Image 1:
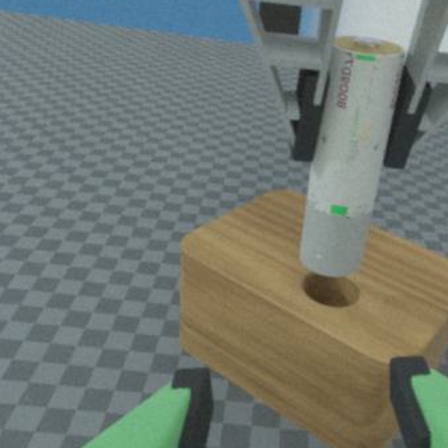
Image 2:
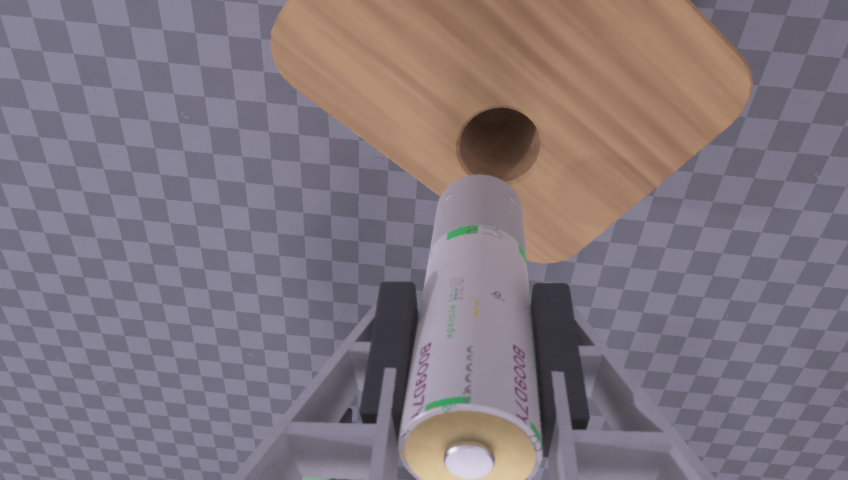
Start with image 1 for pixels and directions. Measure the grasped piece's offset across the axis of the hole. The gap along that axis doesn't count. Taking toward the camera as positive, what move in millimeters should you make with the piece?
-10.0 mm

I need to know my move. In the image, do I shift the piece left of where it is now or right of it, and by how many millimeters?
Right of it, 2.7 mm

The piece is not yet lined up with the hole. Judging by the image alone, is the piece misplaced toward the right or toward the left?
Toward the left

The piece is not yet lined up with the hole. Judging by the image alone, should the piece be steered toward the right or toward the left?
Toward the right
